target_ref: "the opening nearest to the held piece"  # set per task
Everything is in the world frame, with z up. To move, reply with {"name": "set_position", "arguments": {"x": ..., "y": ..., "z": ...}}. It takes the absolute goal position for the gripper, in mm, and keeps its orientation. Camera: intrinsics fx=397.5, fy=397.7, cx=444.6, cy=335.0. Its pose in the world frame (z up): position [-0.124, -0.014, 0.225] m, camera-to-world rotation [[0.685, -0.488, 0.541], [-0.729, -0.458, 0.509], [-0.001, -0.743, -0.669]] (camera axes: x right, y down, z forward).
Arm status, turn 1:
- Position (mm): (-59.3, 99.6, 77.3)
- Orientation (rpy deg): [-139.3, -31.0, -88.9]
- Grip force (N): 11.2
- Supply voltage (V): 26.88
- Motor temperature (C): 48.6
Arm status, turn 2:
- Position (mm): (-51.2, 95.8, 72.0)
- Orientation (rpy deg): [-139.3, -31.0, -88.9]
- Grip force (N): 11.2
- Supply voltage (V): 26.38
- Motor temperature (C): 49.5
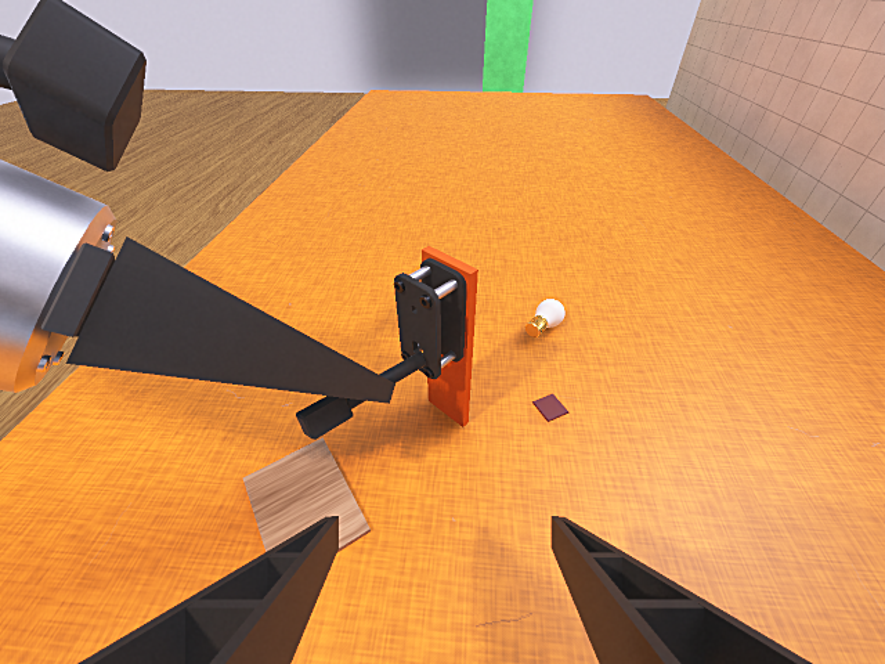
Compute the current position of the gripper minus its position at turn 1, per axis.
(8.1, -3.8, -5.3)
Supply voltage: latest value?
26.38 V
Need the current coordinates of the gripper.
(-51.2, 95.8, 72.0)
